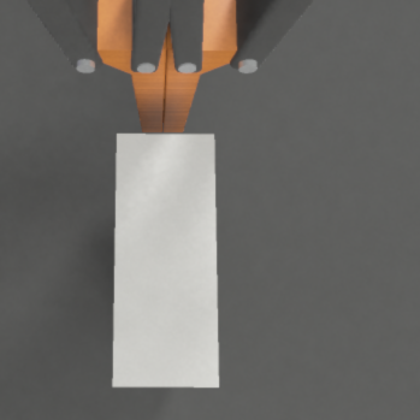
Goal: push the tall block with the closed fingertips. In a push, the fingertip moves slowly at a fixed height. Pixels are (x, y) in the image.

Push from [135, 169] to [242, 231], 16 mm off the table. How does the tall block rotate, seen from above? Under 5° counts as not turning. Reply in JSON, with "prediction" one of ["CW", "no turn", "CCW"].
{"prediction": "CW"}
